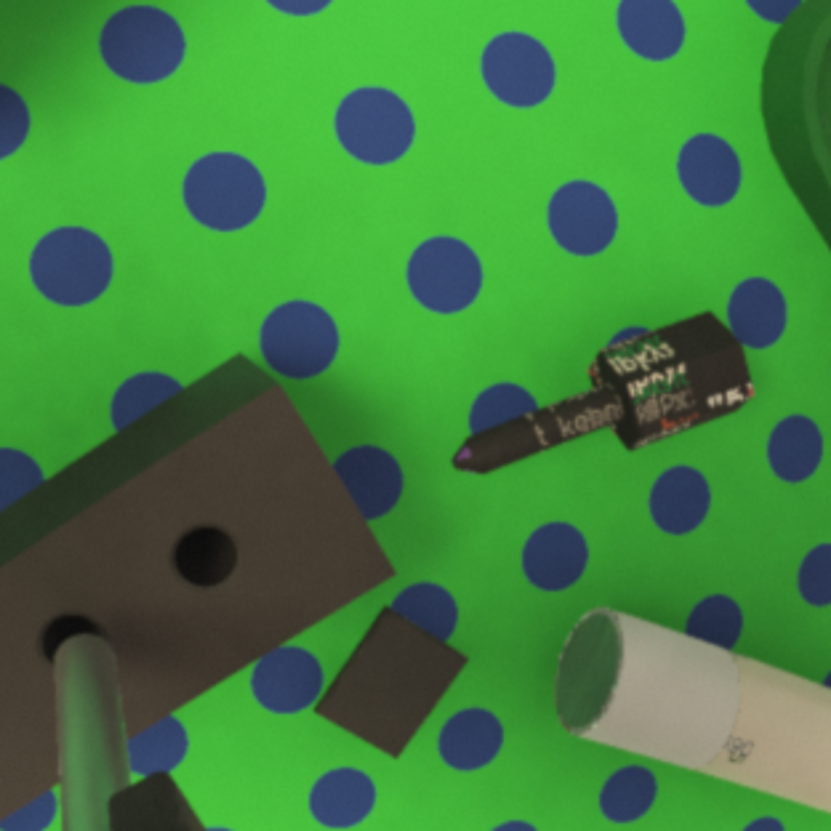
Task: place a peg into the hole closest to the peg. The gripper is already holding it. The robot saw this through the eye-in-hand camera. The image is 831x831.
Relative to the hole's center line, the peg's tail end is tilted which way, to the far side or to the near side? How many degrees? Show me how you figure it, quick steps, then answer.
If it were straight, the peg would be seen about 22° from end-on
It's seen about 28° from end-on
Its tail end leans 28 - 22 = 6° to the far side, so its tip points to the near side
Answer: 6° to the far side
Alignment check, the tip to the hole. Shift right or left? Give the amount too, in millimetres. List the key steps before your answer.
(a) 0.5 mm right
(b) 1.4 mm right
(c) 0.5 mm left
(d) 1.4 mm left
Tip at [85, 661], hole at [72, 645]
Gap along the axis ≈ 8.7 mm
Pushed straight in, it lands at [83, 636]
Its miss has a component of 11.0 px right
Scale that way ≈ 7.84 px/mm
Offset = 11.0 / 7.84 = 1.4 mm
Answer: d
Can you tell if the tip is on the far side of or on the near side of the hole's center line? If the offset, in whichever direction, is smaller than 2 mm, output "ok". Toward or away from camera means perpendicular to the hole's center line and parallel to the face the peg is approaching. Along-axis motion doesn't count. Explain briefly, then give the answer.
Tip at [85, 661], hole at [72, 645]
Gap along the axis ≈ 8.7 mm
Pushed straight in, it lands at [83, 636]
Its miss has a component of 8.6 px to the near side
Scale that way ≈ 7.3 px/mm
Offset = 8.6 / 7.3 = 1.2 mm
Answer: ok
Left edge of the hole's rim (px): [42, 647]
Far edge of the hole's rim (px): [74, 674]
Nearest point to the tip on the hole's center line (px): [73, 671]
